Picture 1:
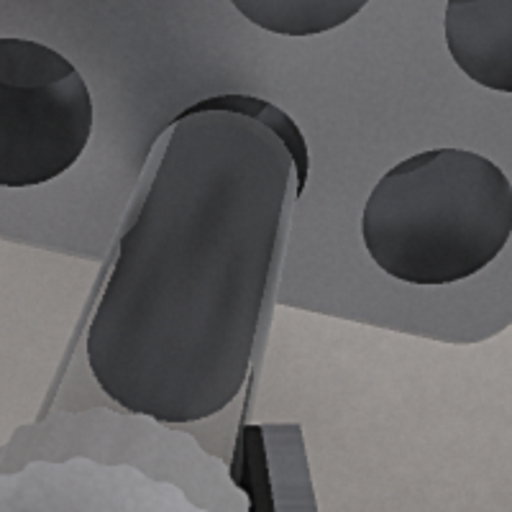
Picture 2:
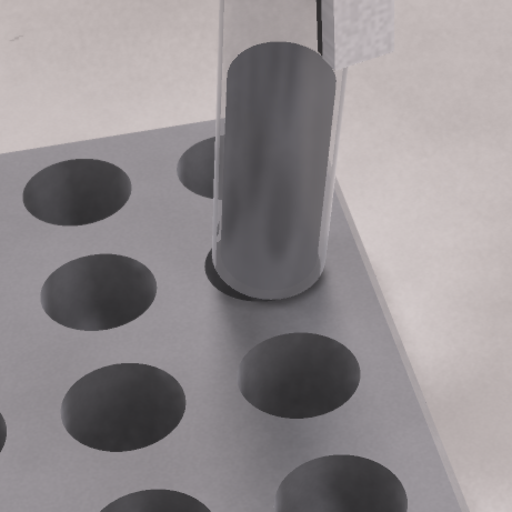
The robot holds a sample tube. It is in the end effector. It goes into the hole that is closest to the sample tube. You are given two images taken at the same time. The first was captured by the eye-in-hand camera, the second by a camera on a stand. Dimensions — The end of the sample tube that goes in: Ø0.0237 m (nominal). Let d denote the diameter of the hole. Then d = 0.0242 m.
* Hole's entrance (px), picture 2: [262, 263]
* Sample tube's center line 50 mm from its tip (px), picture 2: [281, 83]
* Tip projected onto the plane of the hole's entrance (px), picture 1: [220, 172]
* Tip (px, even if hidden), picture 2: [268, 257]
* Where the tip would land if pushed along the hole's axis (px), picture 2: [269, 266]
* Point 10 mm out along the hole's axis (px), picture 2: [259, 226]

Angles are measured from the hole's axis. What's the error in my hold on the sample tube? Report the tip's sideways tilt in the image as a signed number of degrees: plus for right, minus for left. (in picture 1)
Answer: 11°

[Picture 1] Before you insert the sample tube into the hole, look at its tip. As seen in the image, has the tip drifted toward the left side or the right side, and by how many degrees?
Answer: The right side, 11 degrees

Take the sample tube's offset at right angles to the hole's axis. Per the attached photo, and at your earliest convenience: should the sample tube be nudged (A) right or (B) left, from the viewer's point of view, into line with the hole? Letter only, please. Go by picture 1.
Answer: A

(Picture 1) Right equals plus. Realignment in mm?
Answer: 1.7 mm
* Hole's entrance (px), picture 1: [230, 167]
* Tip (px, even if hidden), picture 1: [221, 179]
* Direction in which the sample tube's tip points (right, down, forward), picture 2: [-0.06, 0.57, 0.82]
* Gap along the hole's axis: 2.3 mm
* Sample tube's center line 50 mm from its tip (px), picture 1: [167, 350]

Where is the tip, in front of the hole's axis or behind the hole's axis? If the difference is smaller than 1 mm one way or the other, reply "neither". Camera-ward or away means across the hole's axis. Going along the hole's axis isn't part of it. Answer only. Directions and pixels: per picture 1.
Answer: neither

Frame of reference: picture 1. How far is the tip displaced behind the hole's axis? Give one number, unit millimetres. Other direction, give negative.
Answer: +0.5
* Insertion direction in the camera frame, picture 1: [0.00, -0.52, 0.85]

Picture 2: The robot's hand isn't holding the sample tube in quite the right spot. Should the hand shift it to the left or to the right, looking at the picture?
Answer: It should shift it to the left.

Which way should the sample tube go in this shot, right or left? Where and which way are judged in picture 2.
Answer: It should go left.
